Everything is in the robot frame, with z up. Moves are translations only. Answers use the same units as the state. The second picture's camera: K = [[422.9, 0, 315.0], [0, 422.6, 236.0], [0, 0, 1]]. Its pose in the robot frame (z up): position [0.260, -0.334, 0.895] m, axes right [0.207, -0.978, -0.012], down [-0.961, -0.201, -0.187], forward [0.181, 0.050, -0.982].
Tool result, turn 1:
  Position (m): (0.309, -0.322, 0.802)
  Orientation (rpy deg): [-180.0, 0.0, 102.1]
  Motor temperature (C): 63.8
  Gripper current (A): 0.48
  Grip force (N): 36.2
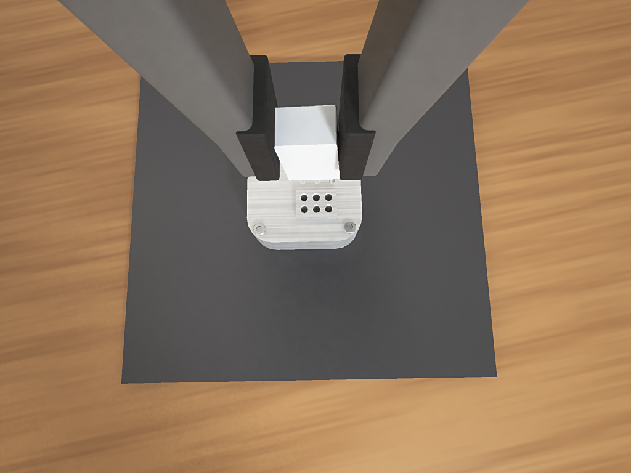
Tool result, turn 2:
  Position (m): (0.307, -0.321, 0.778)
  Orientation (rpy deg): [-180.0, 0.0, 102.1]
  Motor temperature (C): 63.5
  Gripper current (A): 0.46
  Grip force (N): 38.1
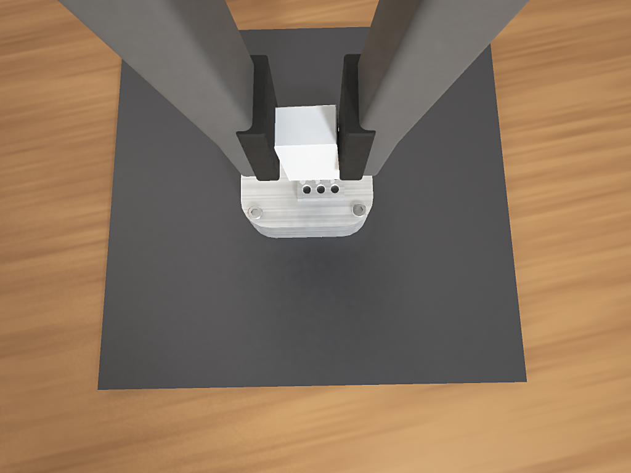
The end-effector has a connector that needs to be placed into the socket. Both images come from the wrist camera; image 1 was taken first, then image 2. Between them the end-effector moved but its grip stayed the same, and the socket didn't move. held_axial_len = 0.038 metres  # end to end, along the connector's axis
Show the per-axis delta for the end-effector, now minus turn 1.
(-0.002, 0.001, -0.024)

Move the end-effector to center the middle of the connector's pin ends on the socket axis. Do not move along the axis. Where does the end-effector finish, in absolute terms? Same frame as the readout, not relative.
(0.307, -0.322, 0.778)

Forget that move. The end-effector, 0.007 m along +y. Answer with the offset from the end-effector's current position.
(0.000, 0.007, 0.000)
